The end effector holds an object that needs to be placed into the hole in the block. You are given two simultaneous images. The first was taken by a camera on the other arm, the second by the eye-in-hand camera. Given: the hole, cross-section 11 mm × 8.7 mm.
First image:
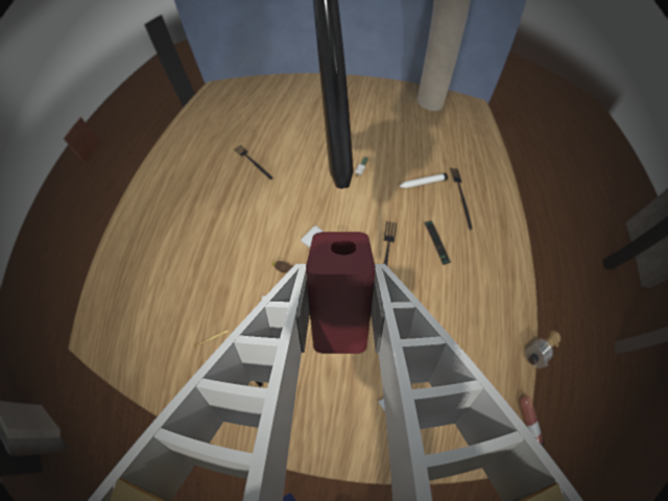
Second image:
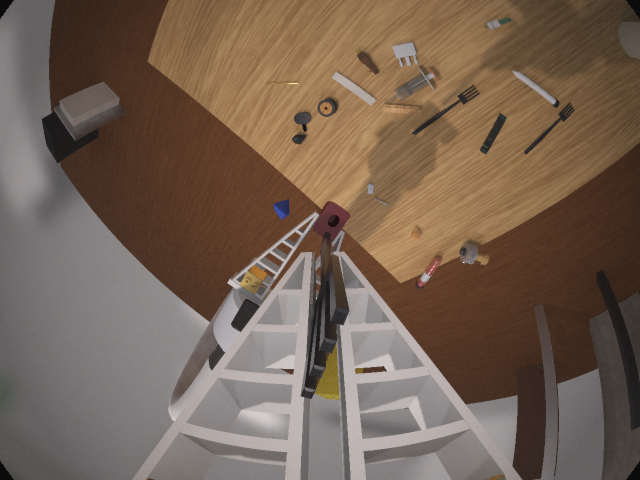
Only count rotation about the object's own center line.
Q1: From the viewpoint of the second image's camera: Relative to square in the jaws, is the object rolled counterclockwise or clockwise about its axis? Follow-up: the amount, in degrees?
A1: Clockwise, 18.6°

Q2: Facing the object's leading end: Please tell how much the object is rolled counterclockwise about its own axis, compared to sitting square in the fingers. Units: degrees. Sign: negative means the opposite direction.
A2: 18.6
